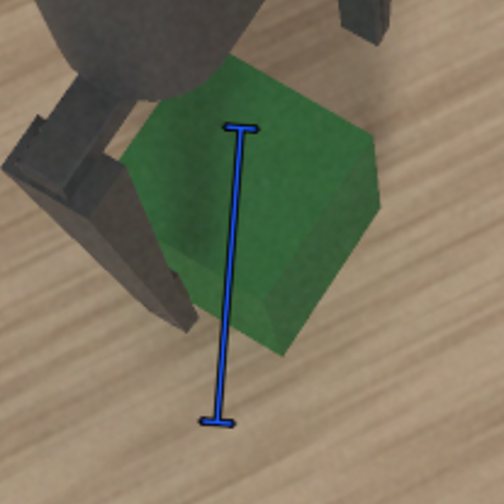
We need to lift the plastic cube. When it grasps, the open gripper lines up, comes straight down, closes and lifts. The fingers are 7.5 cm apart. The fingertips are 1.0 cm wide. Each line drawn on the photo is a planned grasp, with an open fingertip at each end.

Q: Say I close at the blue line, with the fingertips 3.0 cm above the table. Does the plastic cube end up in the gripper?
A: No
